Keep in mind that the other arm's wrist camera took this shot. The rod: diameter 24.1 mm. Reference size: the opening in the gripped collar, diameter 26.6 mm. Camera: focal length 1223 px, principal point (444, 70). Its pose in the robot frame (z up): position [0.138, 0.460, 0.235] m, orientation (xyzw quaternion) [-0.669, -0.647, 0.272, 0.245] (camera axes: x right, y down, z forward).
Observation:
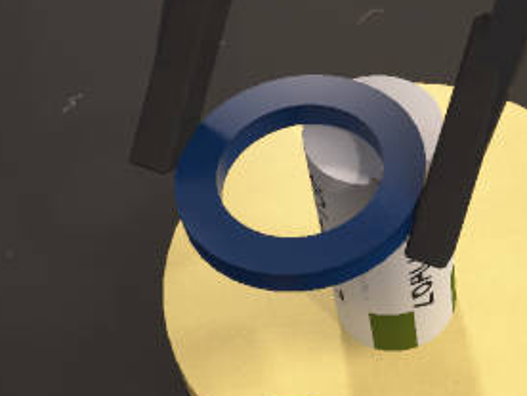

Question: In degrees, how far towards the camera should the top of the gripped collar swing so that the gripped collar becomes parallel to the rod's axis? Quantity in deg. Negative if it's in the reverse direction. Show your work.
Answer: If it were straight, the gripped collar would be seen about 38° from end-on
It's seen about 38° from end-on
Its top leans 38 - 38 = 0°
=> 0

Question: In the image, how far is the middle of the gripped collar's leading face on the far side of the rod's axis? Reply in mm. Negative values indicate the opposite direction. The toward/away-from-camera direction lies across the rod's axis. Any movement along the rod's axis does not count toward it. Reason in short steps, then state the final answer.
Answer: Bottom at (304, 187), rod at (372, 127)
Gap along the axis ≈ 1.4 mm
Pushed straight on, it lands at (305, 192)
Its miss has a component of 51.4 px closer to the camera
Scale that way ≈ 4.68 px/mm
Offset = 51.4 / 4.68 = 11.0 mm
=> -11.0

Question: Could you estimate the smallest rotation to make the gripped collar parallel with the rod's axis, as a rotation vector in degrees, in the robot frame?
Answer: [0, 0, 0]

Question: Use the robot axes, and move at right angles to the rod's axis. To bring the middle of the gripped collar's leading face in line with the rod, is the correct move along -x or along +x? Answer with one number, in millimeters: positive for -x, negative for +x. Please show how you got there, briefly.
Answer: Move right ≈ 12.7 mm, along [-0.18, 0.98, 0.00]
Move farther from the camera ≈ 11.0 mm, along [-0.98, -0.18, 0.00]
x: 12.7 × -0.18 + 11.0 × -0.98 = -13.1 mm
=> 13.1

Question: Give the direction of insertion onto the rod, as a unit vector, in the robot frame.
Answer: [0.00, 0.00, -1.00]

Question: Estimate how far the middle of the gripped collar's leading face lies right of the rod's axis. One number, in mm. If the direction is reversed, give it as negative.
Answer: -12.7

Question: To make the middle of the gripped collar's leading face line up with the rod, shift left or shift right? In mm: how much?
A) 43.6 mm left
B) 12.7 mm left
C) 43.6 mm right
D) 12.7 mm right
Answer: D
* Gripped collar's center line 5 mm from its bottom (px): (300, 167)
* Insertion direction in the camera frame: [0.05, 0.68, 0.73]
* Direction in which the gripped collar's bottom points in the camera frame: [0.05, 0.68, 0.73]
